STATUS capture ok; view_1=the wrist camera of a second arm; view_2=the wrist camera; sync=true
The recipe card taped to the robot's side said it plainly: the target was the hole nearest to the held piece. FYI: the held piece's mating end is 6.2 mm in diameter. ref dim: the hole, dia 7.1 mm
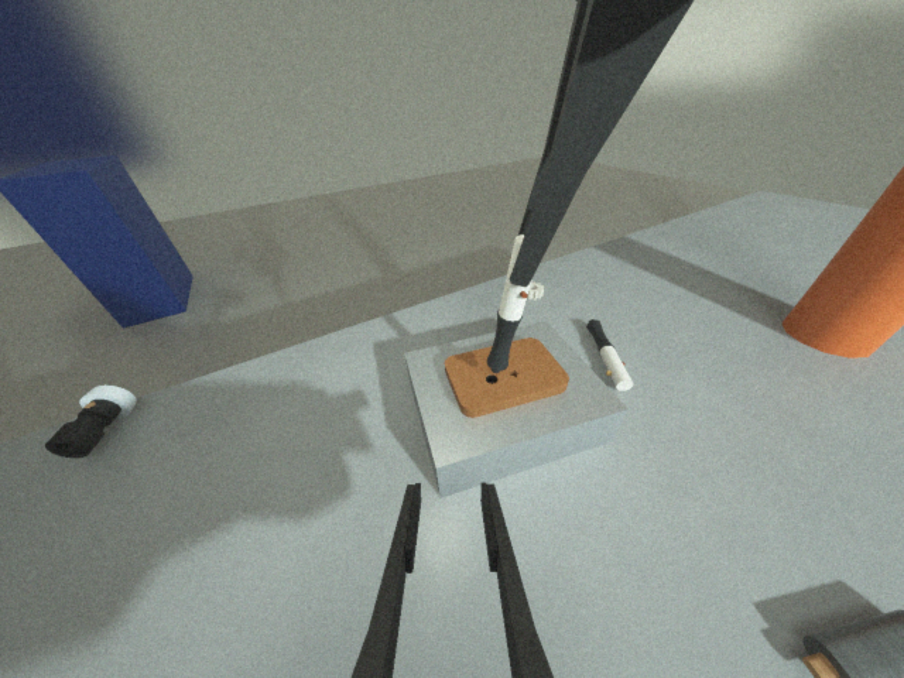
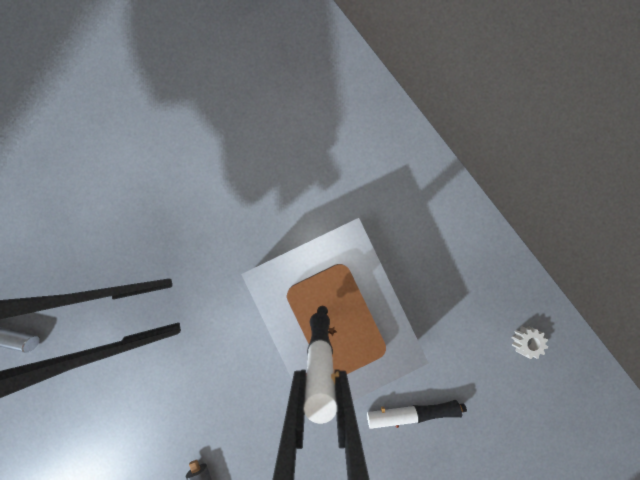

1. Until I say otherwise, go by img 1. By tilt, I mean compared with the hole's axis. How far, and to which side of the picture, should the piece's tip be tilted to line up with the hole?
7° to the right

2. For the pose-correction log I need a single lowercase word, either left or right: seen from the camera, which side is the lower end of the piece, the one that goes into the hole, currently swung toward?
left

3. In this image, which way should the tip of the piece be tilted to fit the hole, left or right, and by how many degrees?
Right, 7 degrees

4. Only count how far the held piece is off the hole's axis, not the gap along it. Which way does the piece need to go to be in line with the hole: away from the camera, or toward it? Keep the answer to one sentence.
It needs to go away from the camera.

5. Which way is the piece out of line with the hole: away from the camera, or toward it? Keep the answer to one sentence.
It is out of line toward the camera.

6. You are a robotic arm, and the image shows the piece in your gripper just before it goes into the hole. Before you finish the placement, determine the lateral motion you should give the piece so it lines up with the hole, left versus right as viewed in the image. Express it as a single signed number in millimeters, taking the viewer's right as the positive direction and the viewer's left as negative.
-2.0 mm

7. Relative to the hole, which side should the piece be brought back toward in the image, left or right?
Left
